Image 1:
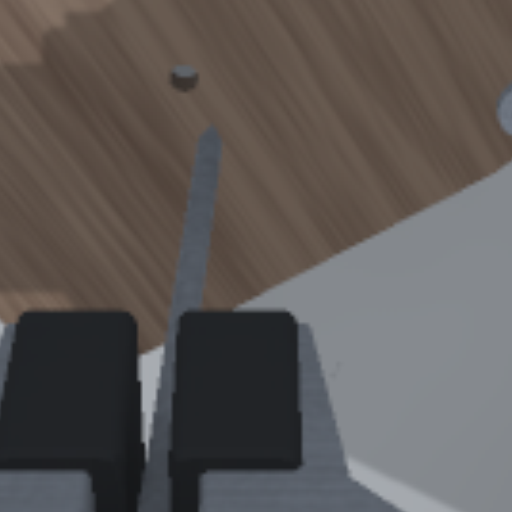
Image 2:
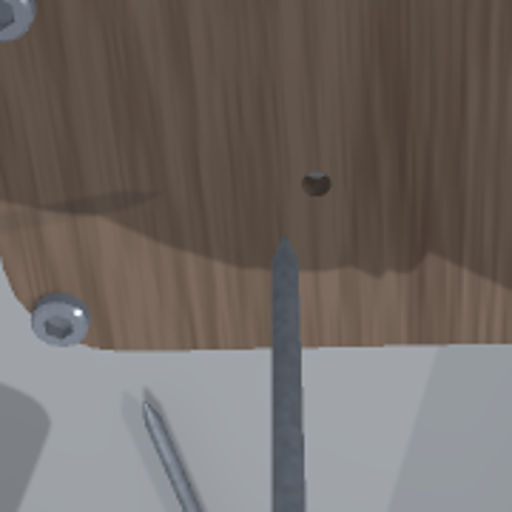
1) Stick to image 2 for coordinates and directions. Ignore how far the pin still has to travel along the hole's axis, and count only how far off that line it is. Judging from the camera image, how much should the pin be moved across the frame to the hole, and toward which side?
2.9 mm toward the right

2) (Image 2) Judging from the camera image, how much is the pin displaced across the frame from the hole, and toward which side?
2.9 mm toward the left

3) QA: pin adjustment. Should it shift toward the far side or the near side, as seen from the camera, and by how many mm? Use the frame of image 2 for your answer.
Far side, 1.4 mm

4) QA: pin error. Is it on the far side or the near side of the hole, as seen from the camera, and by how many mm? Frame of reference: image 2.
Near side, 1.4 mm

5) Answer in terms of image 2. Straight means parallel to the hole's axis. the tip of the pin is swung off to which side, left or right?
left
